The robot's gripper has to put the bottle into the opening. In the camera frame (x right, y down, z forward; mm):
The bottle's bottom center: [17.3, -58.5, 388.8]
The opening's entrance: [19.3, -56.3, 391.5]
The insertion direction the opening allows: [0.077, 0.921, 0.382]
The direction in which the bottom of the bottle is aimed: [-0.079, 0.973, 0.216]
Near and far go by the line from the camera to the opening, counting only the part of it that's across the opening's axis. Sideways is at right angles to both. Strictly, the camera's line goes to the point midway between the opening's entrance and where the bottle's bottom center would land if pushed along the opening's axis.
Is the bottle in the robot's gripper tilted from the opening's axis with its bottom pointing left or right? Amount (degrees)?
9 degrees left
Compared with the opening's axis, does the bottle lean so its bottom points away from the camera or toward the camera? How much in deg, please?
10 degrees toward
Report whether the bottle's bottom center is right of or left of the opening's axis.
Left
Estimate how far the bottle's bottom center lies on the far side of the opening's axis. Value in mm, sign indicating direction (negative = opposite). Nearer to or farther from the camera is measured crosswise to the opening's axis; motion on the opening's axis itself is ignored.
-1.7
